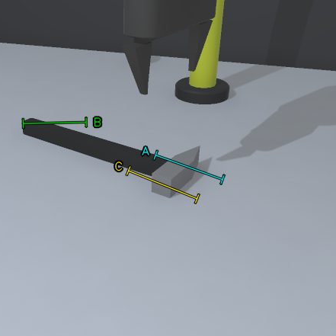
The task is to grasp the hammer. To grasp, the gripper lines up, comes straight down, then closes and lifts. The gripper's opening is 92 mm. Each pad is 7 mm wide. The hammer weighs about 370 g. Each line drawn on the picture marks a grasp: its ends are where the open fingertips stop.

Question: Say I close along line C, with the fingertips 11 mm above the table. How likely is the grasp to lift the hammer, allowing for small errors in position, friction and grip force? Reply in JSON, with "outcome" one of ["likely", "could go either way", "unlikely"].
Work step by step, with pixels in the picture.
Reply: Open fingertips: (128, 170) and (197, 198)
Way in: clear.
The fingers overlap it by 13 mm from their tips.
Width at the pads: 23 mm
Once gripped, the pads press on it head-on.
Weight: about 370 g
Center of mass: (163, 167), 38 mm horizontally from the middle of where it's gripped
The pads can hold that.
Answer: {"outcome": "likely"}
